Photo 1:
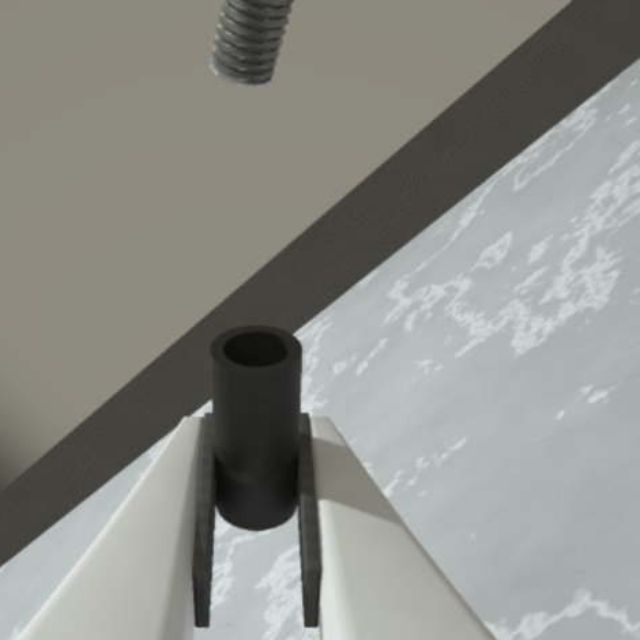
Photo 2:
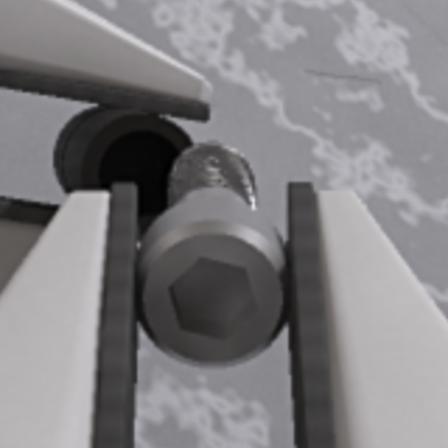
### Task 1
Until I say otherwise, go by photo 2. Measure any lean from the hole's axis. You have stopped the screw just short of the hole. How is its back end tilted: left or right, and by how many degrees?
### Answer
Left, 10.2°

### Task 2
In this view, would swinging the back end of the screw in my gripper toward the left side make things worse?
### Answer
Yes

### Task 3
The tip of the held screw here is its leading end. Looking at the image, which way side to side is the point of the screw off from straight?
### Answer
Right

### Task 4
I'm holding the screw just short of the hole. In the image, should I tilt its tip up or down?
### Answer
Down

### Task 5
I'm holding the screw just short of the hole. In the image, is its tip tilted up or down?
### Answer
Up

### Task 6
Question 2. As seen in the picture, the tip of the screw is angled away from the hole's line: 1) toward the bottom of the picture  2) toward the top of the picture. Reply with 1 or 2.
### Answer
2

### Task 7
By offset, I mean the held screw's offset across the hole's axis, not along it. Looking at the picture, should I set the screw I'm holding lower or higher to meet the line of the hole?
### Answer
lower

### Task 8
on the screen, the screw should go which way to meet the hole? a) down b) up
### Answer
a
